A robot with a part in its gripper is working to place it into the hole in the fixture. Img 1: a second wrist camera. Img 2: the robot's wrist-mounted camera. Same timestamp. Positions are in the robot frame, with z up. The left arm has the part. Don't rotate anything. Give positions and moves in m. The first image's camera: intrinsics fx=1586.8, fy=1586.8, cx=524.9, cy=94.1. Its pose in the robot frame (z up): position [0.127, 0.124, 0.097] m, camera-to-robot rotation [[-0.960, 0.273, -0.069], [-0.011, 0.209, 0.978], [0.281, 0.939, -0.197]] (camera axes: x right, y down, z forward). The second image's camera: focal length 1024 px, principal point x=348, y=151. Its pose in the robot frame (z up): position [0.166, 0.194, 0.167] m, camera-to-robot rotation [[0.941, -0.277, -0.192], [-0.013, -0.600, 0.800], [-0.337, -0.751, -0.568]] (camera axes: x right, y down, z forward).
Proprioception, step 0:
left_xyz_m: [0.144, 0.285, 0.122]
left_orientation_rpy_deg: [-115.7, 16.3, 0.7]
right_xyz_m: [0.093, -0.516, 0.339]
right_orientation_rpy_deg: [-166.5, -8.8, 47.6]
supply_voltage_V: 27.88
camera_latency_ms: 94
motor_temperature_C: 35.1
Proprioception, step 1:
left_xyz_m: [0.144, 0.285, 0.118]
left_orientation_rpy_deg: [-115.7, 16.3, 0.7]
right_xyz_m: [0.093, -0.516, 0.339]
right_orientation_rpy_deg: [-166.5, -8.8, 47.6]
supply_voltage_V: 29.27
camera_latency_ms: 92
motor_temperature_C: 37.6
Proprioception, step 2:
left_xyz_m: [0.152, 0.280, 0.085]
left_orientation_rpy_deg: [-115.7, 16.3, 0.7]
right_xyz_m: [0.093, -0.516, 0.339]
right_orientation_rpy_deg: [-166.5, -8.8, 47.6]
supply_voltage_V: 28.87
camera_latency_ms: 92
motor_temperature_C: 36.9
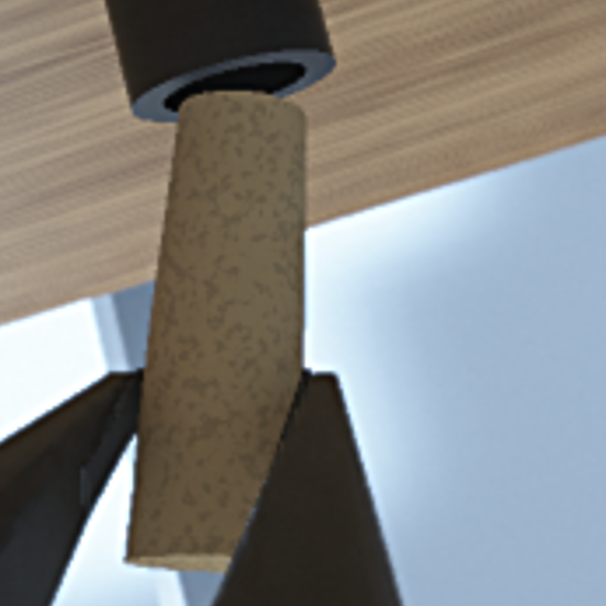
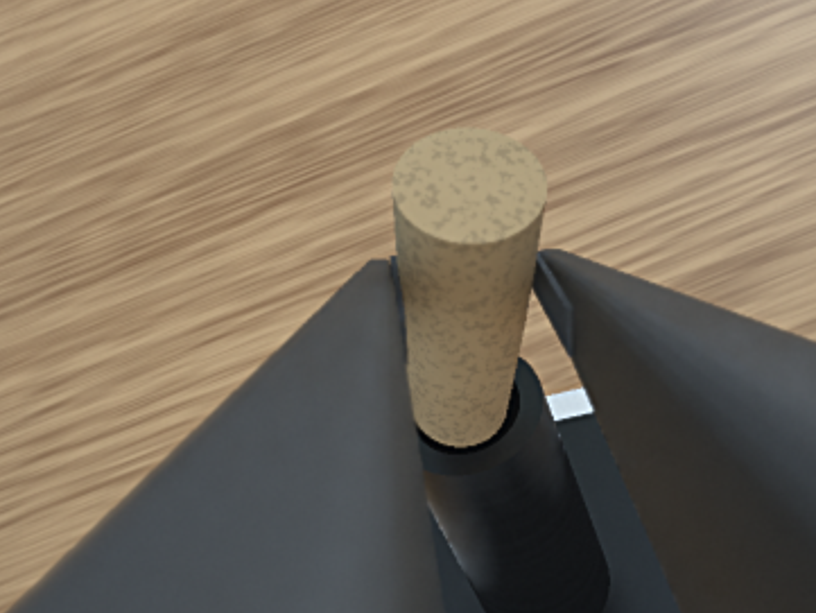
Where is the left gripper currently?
[0.152, 0.280, 0.085]
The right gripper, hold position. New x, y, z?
[0.093, -0.516, 0.339]
